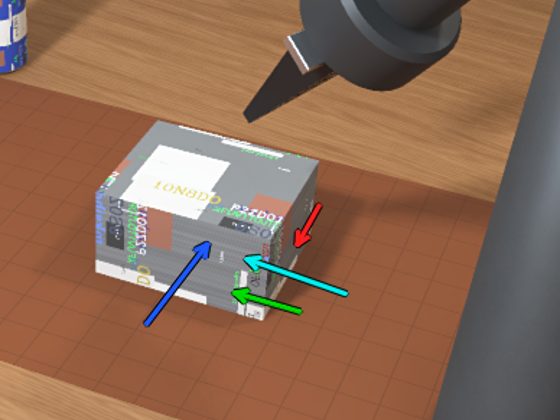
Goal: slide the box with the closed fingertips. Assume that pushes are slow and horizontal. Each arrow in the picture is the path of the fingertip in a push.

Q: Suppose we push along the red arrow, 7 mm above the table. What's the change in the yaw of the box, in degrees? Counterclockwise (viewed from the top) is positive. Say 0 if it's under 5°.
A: -14
